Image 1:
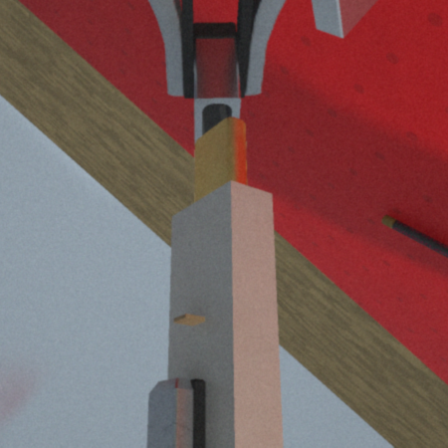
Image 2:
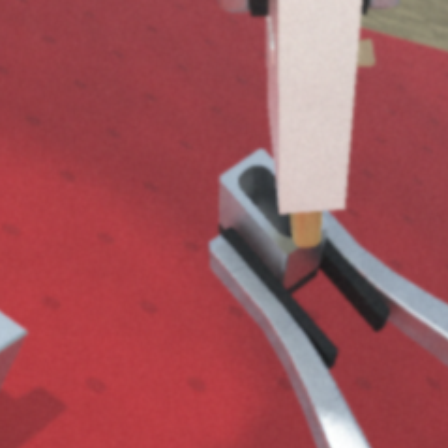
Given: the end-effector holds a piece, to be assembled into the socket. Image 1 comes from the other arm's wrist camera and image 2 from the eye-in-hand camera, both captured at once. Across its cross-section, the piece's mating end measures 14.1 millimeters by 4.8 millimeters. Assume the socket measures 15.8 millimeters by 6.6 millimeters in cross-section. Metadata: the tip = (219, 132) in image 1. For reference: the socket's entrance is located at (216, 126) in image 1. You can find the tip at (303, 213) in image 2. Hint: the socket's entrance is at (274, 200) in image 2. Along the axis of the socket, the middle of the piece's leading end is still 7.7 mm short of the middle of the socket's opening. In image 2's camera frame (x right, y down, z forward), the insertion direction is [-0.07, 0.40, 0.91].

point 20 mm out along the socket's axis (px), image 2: (280, 146)
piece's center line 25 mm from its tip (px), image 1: (220, 243)
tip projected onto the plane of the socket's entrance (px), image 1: (218, 104)
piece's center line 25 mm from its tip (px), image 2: (306, 126)
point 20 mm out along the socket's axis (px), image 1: (219, 200)
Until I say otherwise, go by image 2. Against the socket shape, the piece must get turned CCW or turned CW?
CCW
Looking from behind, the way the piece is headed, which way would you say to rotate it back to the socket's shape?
Counterclockwise.
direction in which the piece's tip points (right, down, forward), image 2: [0.00, 0.50, 0.87]
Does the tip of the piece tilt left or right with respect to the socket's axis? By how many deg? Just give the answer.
4.3° right
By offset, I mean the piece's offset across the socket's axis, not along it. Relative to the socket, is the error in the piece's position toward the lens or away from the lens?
Toward the lens
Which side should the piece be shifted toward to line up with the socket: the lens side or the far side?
the far side
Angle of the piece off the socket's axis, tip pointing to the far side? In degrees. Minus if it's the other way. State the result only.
-6.0
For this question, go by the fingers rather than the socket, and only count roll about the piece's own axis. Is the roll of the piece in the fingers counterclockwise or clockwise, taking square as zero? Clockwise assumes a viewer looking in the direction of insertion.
counterclockwise
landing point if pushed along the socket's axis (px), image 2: (300, 232)
